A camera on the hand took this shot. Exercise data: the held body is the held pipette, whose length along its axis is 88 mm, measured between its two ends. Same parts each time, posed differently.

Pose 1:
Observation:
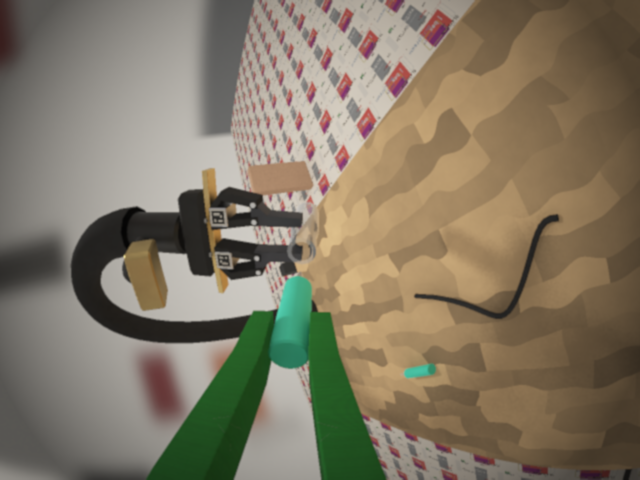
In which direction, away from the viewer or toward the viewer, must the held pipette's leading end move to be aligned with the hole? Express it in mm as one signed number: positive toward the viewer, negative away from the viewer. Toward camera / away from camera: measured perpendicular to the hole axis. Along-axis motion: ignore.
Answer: 8.2
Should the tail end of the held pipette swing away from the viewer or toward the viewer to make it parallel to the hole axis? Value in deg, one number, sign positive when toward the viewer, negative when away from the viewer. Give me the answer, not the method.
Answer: -5
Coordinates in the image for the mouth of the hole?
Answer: (301, 251)

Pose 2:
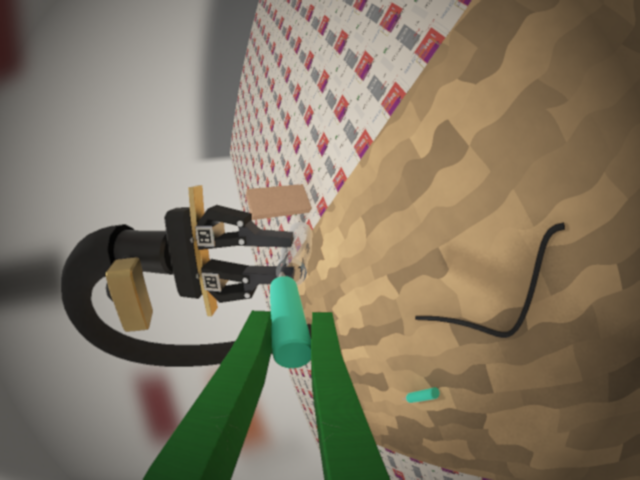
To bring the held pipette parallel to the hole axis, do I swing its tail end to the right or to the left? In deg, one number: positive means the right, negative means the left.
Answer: -10
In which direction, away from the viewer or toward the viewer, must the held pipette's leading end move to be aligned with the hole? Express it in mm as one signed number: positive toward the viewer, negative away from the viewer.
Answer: 2.2
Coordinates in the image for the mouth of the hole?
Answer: (291, 272)

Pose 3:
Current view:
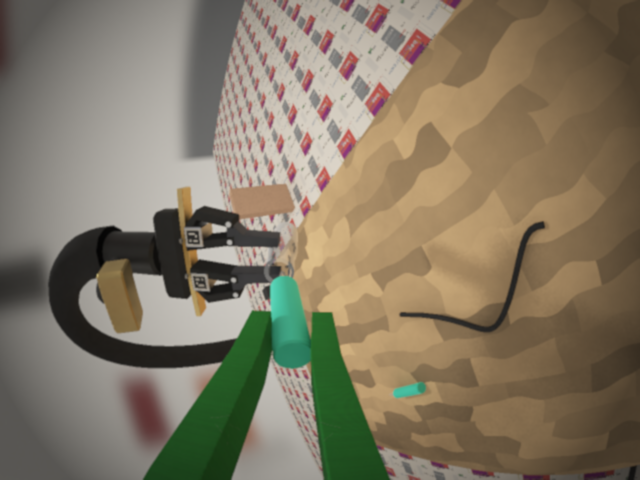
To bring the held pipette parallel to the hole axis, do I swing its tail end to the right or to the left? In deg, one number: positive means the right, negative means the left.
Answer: -6
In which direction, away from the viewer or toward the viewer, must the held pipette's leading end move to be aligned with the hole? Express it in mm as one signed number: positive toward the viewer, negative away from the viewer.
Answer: -2.3
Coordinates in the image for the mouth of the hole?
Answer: (279, 271)

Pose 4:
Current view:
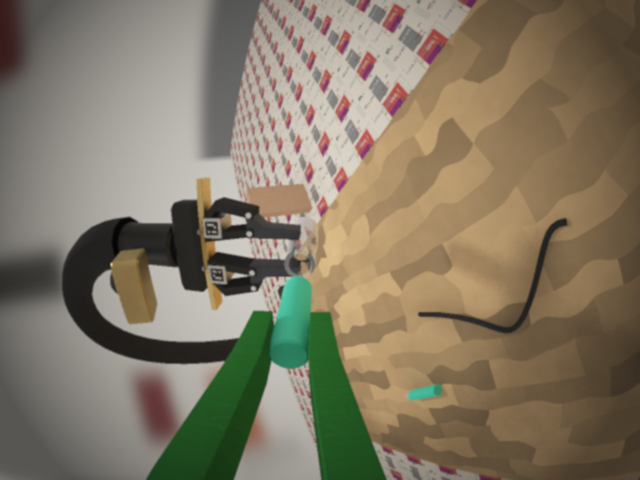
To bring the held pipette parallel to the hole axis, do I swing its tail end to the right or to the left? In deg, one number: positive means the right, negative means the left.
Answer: 0
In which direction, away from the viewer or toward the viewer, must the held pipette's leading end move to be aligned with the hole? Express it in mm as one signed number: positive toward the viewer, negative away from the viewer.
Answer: 5.7
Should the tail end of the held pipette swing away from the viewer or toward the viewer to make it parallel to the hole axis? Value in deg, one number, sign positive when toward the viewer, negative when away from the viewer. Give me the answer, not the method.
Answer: 0
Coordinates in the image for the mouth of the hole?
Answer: (299, 264)

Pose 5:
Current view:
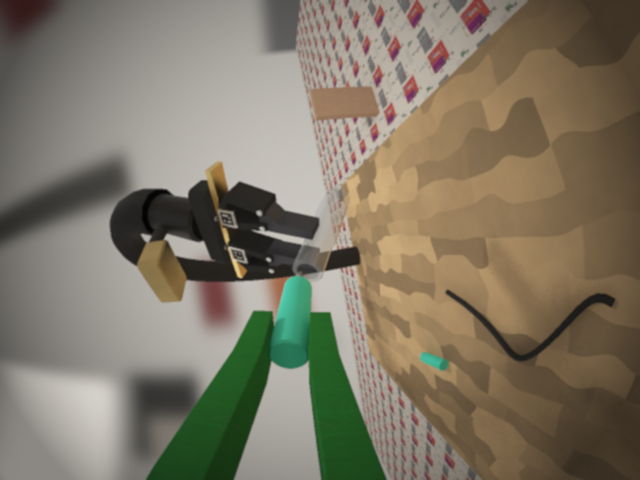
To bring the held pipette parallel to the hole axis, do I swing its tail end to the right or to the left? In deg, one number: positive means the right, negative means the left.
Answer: -7
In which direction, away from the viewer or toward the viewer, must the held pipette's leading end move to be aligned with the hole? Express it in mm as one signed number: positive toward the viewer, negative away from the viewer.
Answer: 3.4
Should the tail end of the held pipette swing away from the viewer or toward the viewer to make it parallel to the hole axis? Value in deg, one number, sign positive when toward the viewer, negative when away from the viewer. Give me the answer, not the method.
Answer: -28
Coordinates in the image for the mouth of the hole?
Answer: (307, 271)

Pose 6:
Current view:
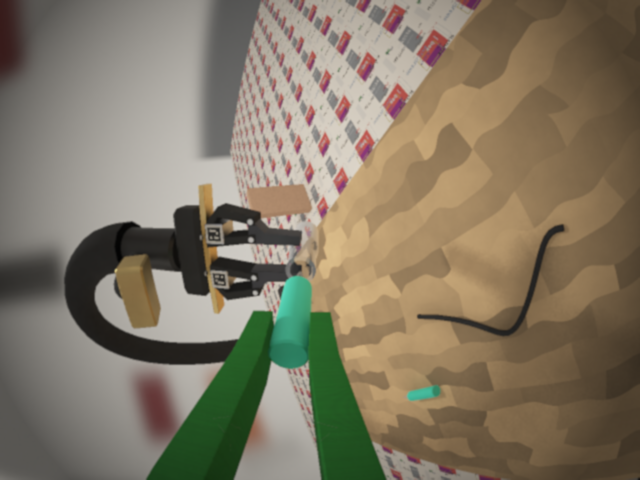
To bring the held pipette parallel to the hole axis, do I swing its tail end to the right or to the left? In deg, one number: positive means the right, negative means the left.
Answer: 0
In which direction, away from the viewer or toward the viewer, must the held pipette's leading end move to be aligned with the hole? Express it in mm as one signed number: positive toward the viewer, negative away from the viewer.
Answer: 0.0
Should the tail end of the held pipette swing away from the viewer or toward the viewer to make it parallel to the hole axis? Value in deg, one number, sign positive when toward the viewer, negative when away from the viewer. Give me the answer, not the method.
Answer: 0
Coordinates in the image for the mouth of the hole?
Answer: (300, 270)

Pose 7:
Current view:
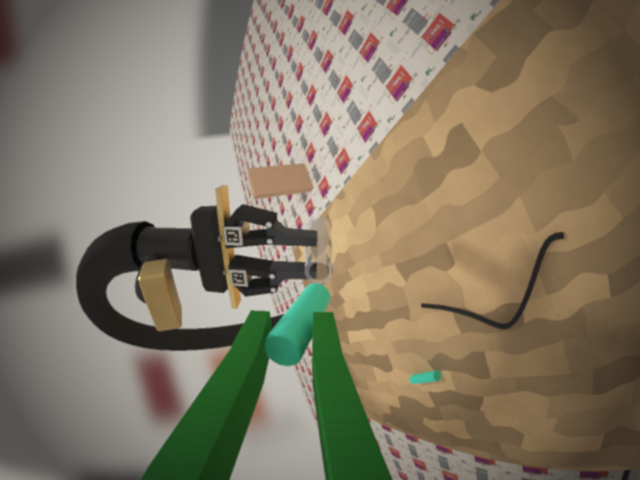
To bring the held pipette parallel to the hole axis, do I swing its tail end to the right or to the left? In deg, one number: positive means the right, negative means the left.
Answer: 13
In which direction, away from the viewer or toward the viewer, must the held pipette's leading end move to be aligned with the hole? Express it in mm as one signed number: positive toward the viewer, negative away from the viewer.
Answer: -0.1
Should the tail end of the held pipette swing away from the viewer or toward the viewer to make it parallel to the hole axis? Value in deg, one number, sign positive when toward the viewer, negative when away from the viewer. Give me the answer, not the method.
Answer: -12
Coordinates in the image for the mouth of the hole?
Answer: (318, 271)

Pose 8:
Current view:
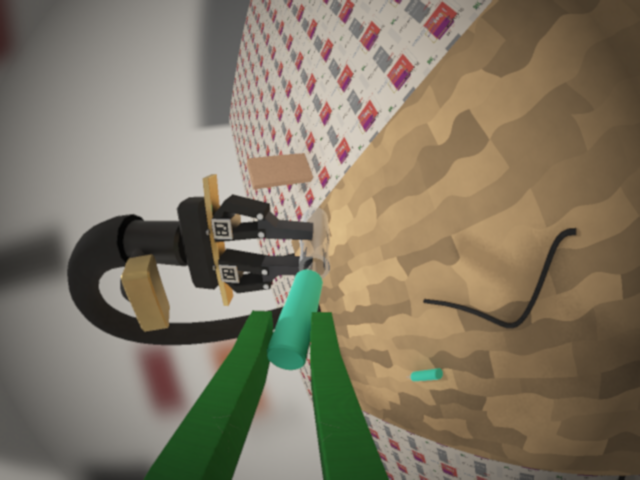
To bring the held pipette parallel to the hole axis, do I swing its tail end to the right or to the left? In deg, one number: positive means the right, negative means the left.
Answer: 8
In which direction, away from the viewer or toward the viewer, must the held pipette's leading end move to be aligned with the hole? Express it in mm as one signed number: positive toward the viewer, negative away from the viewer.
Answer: -4.7
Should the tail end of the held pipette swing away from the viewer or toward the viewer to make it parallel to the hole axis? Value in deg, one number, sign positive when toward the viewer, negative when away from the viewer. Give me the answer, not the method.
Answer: 0
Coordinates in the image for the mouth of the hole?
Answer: (314, 267)
